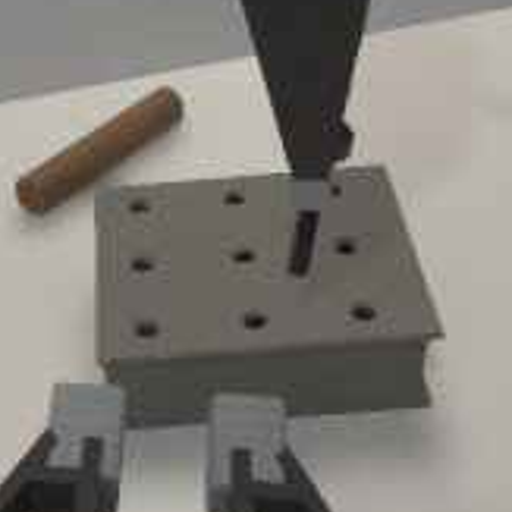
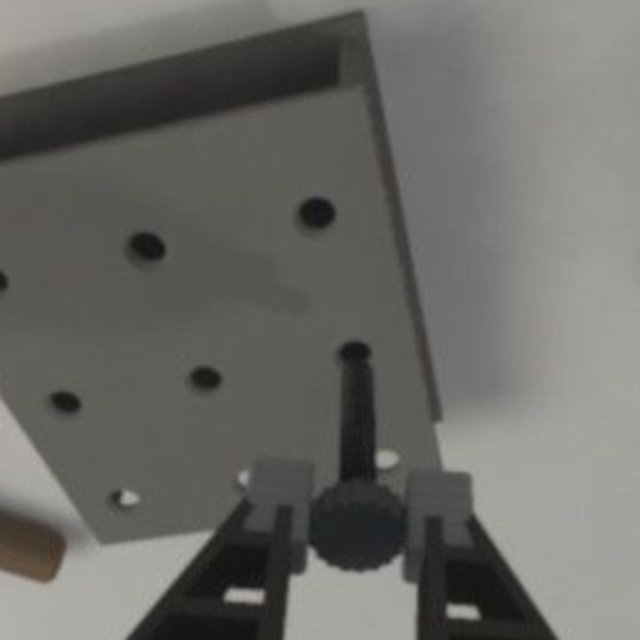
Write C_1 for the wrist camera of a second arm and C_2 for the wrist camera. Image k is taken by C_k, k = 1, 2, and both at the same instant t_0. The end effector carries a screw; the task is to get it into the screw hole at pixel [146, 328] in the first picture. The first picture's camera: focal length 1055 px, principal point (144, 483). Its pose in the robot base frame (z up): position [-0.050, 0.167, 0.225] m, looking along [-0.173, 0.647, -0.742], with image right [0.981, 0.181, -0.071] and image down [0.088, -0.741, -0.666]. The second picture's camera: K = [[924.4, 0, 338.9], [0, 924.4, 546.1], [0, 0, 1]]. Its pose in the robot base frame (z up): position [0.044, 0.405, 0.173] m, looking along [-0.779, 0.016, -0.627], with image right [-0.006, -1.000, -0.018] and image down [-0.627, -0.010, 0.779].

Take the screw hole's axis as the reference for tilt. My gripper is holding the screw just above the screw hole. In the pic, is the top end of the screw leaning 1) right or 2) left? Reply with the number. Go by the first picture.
1
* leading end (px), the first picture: (297, 271)
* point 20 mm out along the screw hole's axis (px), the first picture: (141, 271)
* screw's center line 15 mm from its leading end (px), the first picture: (306, 225)
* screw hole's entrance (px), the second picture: (384, 464)
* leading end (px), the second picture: (357, 372)
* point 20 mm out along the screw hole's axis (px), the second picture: (386, 533)
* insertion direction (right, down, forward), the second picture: [0.02, -0.78, 0.63]
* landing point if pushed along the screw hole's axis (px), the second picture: (358, 309)
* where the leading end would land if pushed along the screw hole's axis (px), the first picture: (294, 322)
